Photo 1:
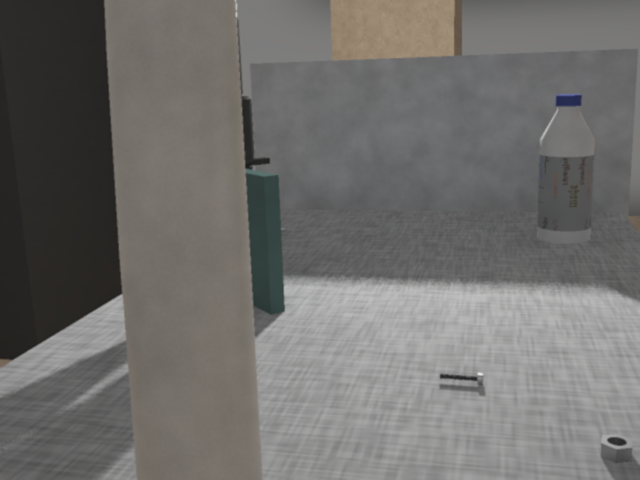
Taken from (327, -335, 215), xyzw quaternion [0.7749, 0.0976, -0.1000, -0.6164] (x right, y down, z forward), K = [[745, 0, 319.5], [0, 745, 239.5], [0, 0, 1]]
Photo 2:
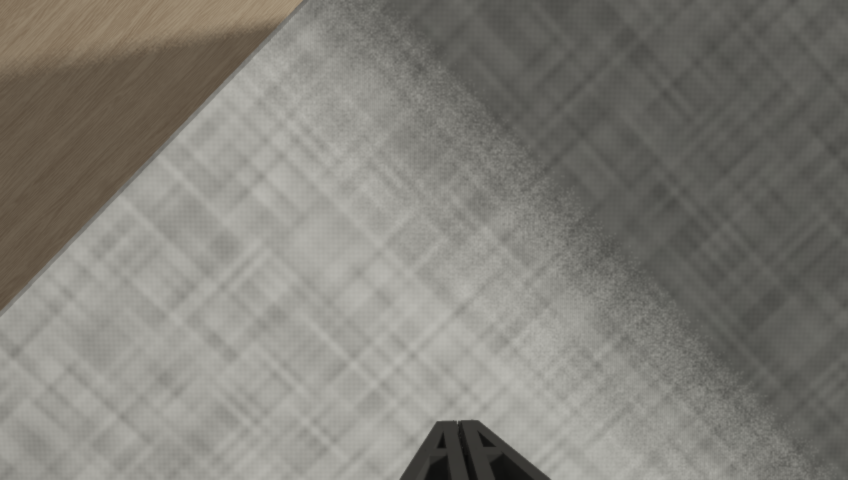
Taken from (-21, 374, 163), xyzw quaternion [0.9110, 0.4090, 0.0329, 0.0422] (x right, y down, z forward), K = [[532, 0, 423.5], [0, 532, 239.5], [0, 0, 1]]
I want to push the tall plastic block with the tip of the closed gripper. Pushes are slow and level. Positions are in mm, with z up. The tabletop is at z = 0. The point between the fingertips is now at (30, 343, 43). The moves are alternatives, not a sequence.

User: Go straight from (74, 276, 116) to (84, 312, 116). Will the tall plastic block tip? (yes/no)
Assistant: yes

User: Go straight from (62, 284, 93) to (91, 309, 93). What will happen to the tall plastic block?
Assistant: It starts to tip over.
